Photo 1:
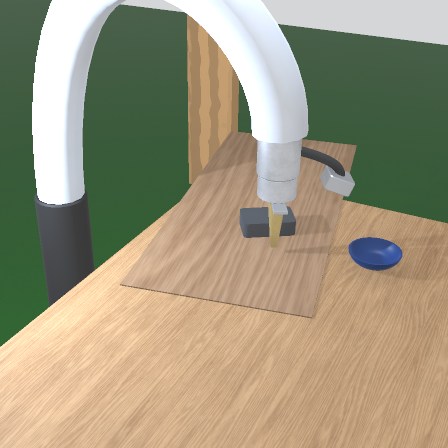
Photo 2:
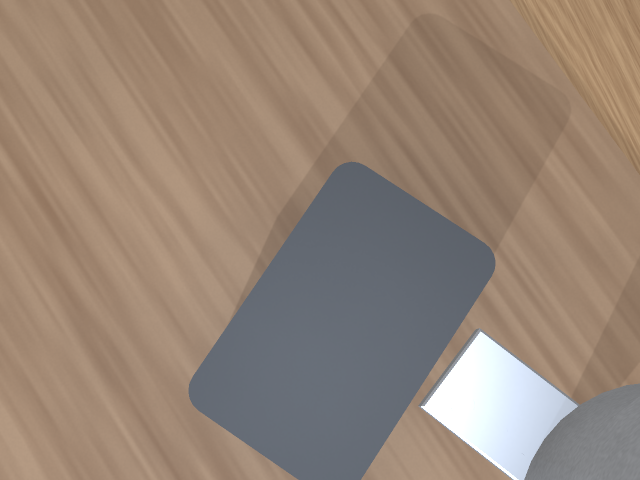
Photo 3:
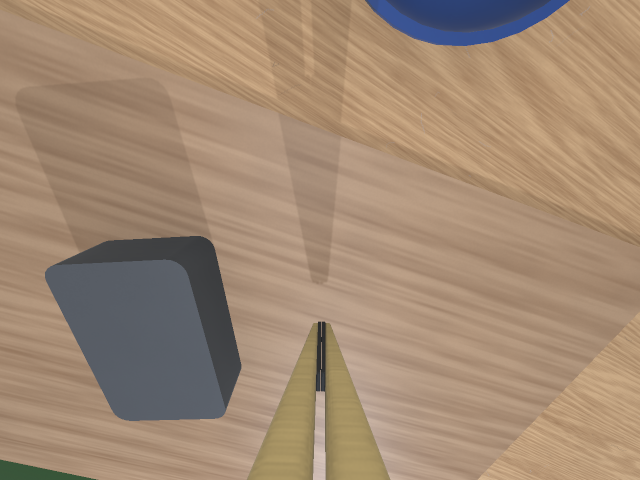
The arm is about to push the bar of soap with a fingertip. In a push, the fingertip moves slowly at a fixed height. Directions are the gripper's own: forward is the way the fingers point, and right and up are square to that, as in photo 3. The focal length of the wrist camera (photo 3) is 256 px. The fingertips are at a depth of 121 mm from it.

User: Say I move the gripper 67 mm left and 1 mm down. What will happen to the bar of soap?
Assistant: It slides along with almost no turn.

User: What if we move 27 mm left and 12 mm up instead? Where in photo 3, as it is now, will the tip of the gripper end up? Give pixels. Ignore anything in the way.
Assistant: [264, 306]
